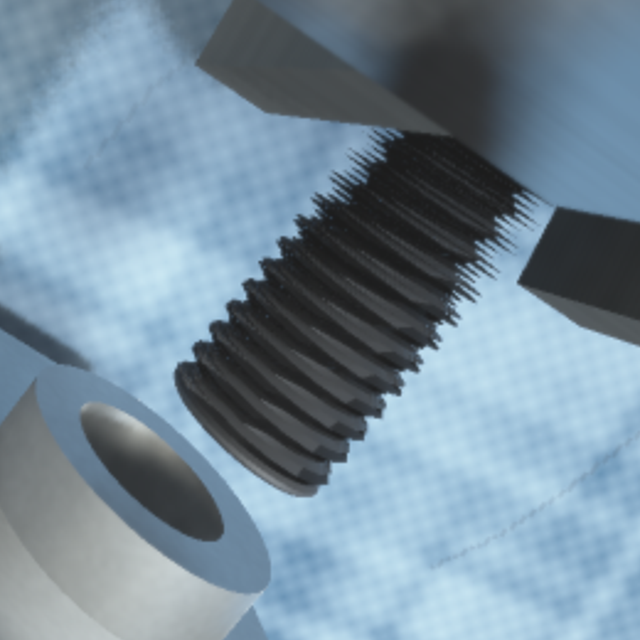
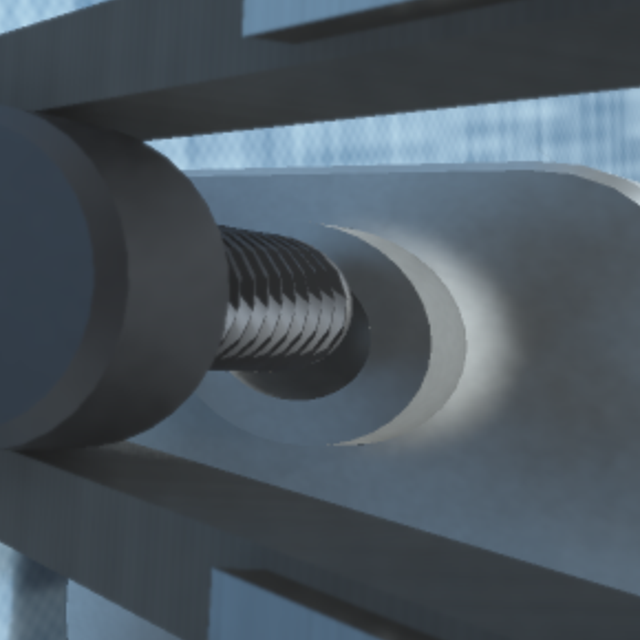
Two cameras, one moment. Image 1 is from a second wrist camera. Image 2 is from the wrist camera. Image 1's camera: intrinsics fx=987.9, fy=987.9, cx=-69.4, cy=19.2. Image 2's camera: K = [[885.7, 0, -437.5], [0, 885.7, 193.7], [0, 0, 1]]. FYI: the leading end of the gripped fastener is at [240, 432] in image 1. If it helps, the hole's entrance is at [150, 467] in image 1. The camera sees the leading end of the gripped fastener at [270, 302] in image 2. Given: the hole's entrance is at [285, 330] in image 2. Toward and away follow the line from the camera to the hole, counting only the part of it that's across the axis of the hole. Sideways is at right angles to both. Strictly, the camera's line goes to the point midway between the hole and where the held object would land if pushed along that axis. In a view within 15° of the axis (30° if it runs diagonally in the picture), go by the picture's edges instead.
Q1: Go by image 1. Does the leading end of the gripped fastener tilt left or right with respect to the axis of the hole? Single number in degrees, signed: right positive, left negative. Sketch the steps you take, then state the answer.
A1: Leading end at [240, 432]
20 mm back along its center line: [424, 205]
If it were straight, that would be at [424, 205]
The difference has a component of 0.0 px left
At about 17.03 px/mm, that's 0.0 / 17.03 = 0.0 mm
Its rear end leans asin(0.0 / 20) = 0° that way
Final answer: 0

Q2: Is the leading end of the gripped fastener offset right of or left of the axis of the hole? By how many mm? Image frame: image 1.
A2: 3.0 mm right
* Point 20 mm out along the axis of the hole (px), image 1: [324, 250]
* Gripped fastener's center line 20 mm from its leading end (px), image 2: [128, 289]
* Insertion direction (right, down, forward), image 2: [0.89, 0.10, 0.44]
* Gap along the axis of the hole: 6.4 mm
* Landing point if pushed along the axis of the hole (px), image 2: [310, 306]
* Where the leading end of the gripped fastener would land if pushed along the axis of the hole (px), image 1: [184, 500]
